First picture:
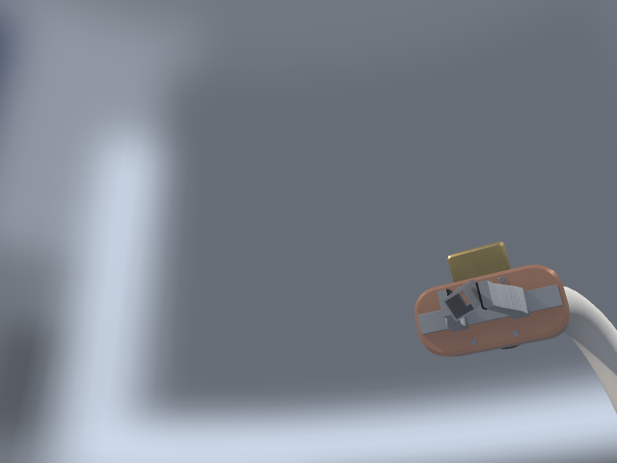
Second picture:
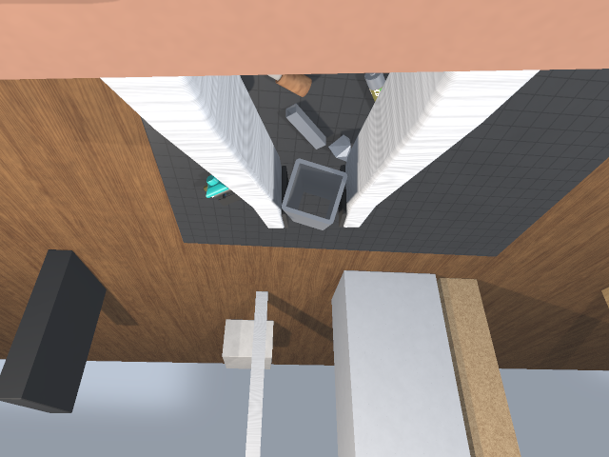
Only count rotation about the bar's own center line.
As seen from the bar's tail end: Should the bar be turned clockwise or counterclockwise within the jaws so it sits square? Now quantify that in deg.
Counterclockwise, 18 deg
